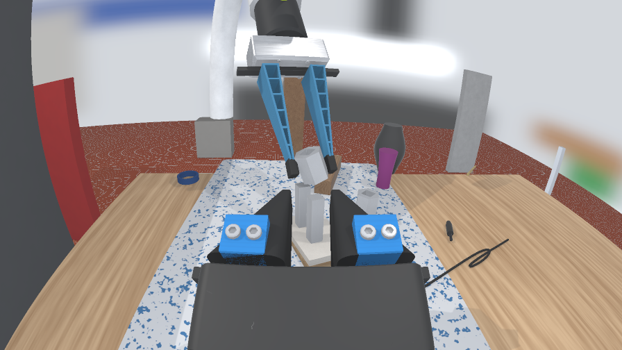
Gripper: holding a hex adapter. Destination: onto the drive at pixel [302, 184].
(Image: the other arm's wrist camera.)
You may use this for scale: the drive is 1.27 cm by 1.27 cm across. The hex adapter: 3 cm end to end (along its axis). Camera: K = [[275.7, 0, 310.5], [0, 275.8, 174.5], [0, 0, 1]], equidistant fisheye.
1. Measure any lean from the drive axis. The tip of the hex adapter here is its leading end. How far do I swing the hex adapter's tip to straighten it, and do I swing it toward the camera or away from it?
7°, toward the camera
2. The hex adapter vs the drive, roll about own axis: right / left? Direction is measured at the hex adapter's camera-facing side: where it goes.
Right
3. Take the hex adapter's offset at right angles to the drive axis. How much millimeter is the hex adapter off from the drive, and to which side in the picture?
13.7 mm to the right
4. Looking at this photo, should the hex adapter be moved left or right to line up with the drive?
It should be moved left.
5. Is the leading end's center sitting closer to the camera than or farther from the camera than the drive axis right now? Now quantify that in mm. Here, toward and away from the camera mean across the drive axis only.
Unclear from this view: somewhere between 1.0 mm farther and 12.0 mm farther. I'd look again from closer, or from another side.
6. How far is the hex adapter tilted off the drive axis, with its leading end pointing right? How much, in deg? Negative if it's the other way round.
19
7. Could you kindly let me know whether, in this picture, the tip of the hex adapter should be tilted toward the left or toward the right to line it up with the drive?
The tip should be tilted toward the left.
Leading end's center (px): [316, 178]
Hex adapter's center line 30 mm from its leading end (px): [307, 152]
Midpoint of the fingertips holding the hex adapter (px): [313, 174]
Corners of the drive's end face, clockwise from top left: [294, 183], [306, 181], [311, 186], [299, 187]
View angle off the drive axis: 68 degrees
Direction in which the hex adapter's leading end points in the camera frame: [0.31, 0.85, 0.43]
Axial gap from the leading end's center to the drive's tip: 5.1 mm
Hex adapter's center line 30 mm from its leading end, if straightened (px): [317, 149]
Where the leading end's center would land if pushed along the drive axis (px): [316, 182]
